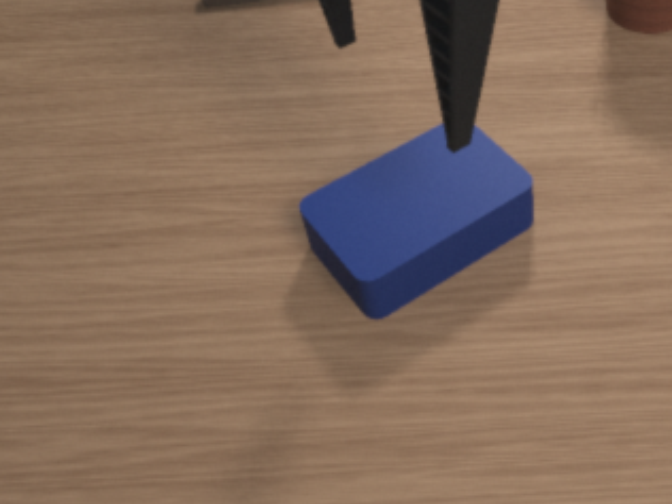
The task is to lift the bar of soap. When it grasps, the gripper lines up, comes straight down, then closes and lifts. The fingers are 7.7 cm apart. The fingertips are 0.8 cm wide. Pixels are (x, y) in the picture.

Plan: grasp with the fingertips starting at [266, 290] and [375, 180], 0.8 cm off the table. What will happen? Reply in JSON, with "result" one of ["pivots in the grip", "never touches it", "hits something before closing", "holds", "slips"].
{"result": "slips"}
